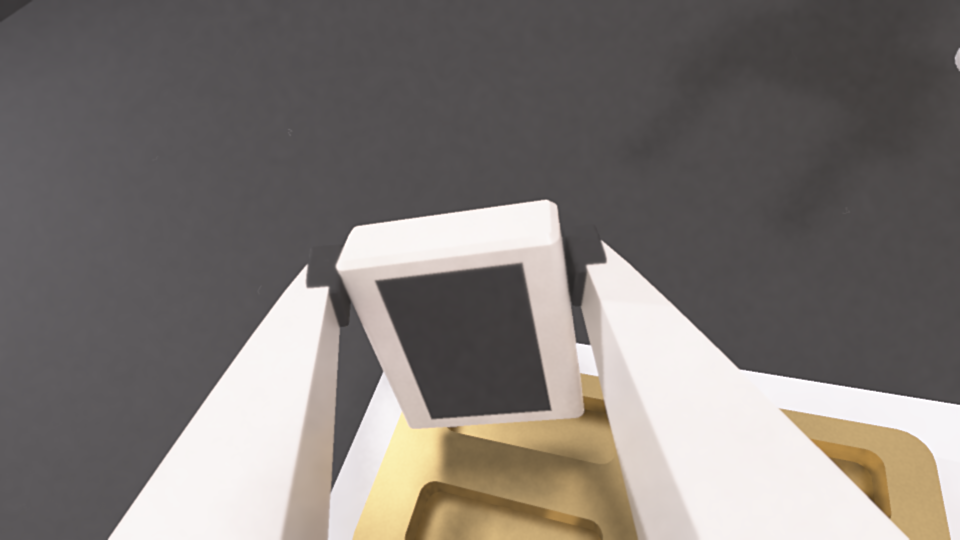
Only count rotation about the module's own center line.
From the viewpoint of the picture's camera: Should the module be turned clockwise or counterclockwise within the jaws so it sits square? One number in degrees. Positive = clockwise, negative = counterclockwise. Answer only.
-9
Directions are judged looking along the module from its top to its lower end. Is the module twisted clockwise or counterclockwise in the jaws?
Clockwise
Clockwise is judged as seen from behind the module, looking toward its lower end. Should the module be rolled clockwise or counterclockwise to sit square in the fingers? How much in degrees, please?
Counterclockwise, 9 deg
